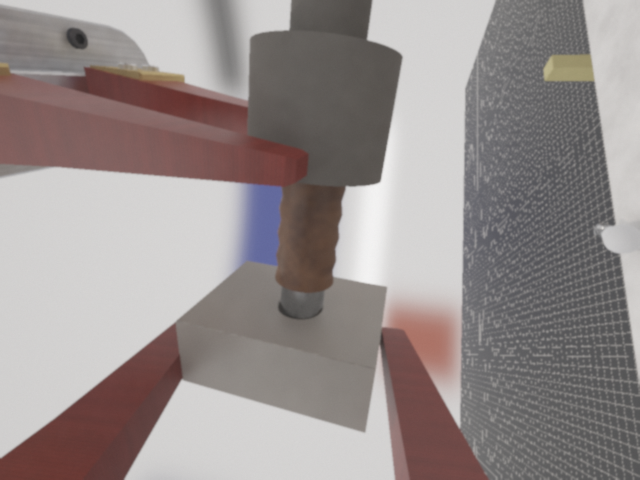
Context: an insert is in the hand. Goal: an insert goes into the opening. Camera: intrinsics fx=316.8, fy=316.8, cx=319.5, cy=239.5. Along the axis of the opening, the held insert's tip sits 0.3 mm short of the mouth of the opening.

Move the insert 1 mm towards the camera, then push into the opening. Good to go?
Not yet. That move goes the wrong way. Swing the insert's rear end 2° left, pivoting on its tip. Move the insert 1 mm away from the camera. Then slide it straight in.
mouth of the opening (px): (300, 305)
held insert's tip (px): (301, 308)
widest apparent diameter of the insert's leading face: 34 px
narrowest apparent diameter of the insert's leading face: 19 px
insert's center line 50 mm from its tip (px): (326, 56)
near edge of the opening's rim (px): (299, 318)
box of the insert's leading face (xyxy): [284, 298, 318, 318]
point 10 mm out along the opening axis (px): (302, 266)
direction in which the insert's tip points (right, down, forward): [-0.11, 0.93, 0.35]
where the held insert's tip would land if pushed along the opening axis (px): (301, 309)
